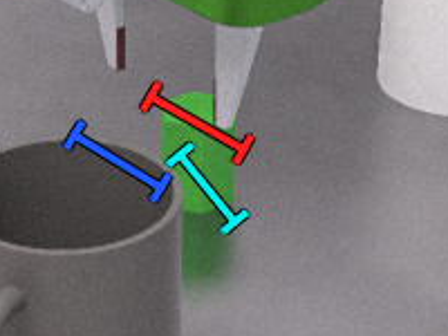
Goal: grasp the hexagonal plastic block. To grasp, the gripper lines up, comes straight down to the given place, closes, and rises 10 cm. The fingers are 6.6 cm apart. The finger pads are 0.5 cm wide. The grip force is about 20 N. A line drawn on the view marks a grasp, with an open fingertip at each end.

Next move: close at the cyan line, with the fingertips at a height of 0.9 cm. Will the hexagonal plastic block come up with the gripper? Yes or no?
Yes
